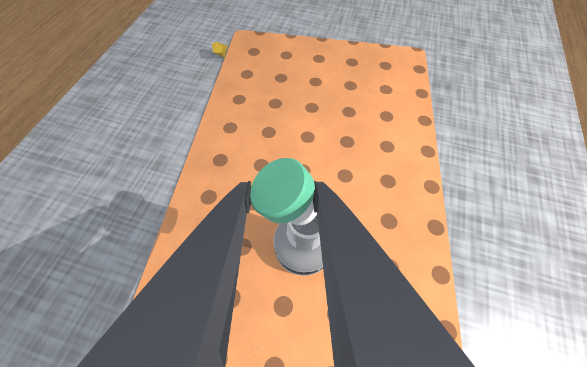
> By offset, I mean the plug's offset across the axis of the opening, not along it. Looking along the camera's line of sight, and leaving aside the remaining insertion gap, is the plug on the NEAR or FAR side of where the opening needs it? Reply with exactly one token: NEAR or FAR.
NEAR
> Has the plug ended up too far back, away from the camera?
No
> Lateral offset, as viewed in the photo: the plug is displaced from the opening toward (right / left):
Left
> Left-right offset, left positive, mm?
4 mm
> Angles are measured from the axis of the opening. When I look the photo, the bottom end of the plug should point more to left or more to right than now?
left
